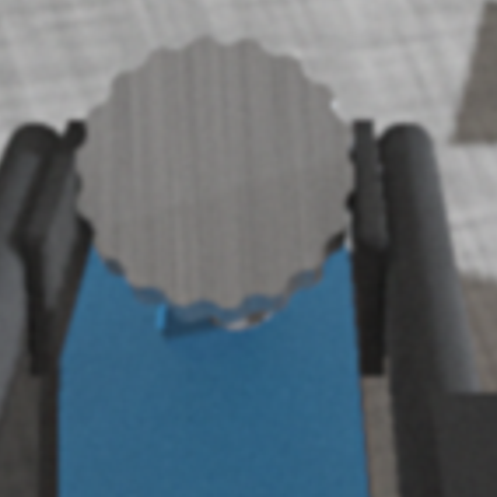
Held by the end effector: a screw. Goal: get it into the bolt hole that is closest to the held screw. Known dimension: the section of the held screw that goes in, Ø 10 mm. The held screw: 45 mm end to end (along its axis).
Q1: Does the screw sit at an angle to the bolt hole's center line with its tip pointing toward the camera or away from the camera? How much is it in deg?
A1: 12.0° away
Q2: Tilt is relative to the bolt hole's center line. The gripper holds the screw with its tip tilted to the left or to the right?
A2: The tip is tilted to the right.
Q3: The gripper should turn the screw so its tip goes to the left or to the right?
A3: So the tip goes to the left.
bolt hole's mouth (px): (209, 317)
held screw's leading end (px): (237, 286)
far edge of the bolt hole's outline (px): (205, 272)
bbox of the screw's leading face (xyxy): [193, 242, 282, 329]
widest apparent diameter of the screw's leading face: 89 px
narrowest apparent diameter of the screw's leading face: 87 px
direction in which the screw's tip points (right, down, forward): [0.01, 0.30, 0.96]
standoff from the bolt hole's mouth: 5.2 mm
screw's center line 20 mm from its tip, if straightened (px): (230, 199)
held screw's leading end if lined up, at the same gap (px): (206, 297)
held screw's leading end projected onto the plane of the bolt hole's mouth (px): (239, 306)
